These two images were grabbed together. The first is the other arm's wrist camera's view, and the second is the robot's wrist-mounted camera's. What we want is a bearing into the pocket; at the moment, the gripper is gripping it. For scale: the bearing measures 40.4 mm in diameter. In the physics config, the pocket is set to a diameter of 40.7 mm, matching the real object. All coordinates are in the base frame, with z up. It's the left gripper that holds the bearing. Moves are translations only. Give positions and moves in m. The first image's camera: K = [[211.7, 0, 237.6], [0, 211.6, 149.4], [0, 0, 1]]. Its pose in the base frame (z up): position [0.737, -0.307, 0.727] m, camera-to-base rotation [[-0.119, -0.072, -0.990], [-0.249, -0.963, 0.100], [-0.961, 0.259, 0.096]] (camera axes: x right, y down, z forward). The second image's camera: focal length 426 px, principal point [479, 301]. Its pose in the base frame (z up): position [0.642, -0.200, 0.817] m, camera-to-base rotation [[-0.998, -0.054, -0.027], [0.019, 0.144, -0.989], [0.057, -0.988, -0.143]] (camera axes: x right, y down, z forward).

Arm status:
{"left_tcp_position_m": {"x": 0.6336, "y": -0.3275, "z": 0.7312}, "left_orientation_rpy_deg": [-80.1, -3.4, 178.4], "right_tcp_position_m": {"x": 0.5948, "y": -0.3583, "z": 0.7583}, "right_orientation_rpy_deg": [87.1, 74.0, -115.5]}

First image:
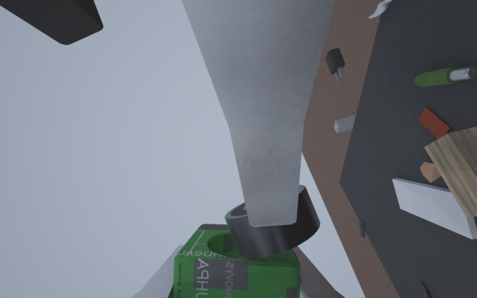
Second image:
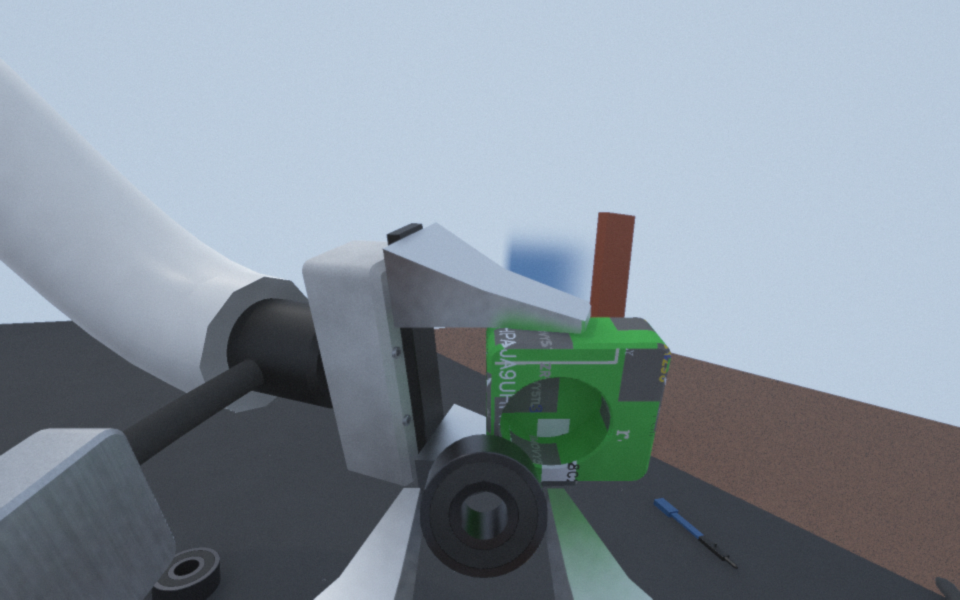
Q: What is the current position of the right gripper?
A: {"x": 0.5948, "y": -0.3583, "z": 0.7583}
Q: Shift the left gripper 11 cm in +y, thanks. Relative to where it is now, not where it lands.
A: {"x": 0.0000, "y": 0.1100, "z": 0.0000}
